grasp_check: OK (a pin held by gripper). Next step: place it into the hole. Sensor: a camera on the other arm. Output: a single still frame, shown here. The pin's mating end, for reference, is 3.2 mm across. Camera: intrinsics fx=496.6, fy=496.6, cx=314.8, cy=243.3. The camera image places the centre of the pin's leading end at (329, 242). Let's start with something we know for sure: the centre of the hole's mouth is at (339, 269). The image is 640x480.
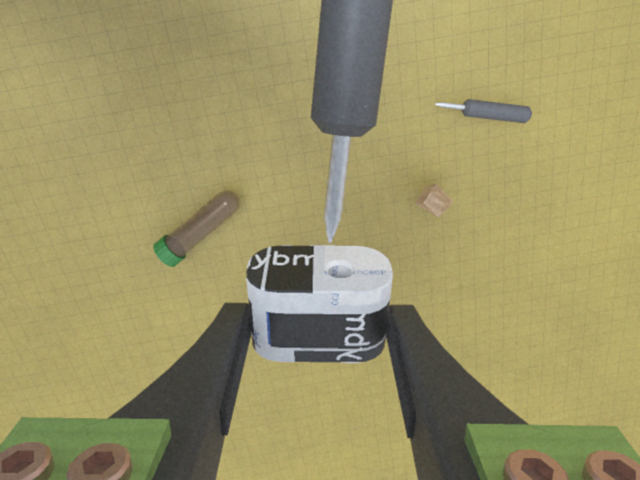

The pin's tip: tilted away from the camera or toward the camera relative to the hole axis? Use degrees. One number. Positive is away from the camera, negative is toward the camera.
-14
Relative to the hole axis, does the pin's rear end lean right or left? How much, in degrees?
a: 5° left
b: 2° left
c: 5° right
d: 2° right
c
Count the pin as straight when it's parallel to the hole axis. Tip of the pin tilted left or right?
Left
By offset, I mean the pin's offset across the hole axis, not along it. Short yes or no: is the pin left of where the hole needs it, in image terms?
Yes
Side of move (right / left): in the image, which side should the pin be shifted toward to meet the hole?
Right
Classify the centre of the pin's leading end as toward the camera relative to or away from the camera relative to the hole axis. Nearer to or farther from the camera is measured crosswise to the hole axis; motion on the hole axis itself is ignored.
away
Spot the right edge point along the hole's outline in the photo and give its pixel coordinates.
(351, 269)
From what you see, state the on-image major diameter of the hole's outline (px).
24 px
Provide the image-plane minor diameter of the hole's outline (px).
14 px
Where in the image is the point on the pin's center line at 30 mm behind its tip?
(350, 62)
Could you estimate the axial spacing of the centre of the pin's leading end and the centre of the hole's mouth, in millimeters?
3.1 mm
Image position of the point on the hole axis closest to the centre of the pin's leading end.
(340, 253)
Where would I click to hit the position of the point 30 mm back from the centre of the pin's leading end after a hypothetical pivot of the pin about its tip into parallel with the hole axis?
(333, 66)
